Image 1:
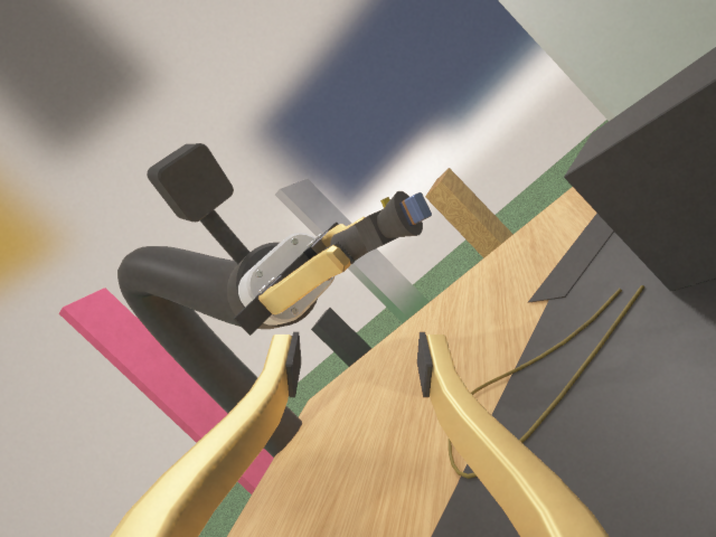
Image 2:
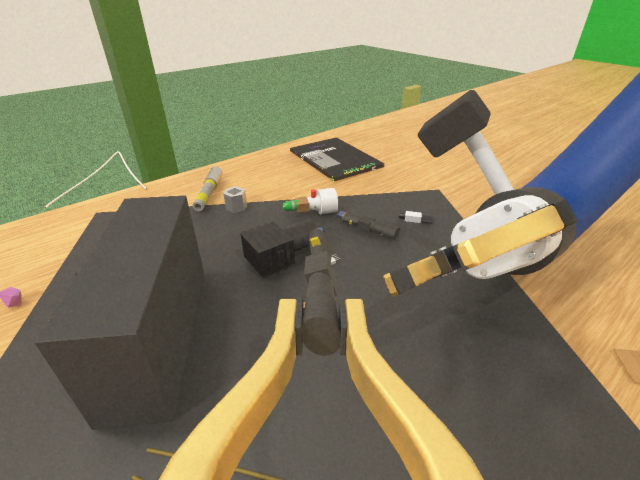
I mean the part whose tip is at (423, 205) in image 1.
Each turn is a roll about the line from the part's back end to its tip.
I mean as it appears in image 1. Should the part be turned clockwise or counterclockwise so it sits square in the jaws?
Counterclockwise
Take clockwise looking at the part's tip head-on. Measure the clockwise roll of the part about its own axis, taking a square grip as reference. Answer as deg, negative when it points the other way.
17
